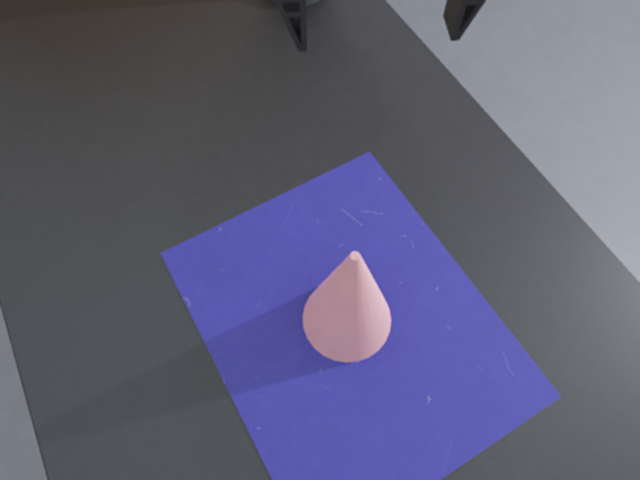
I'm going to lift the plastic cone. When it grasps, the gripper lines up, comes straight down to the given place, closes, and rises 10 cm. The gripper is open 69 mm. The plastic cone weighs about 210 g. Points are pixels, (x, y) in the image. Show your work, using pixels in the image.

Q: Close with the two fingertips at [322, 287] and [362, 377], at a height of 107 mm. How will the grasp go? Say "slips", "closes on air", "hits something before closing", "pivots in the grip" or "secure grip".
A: Way in: clear.
Between the pads: nothing. They close 10 mm to the side of it.
Answer: closes on air
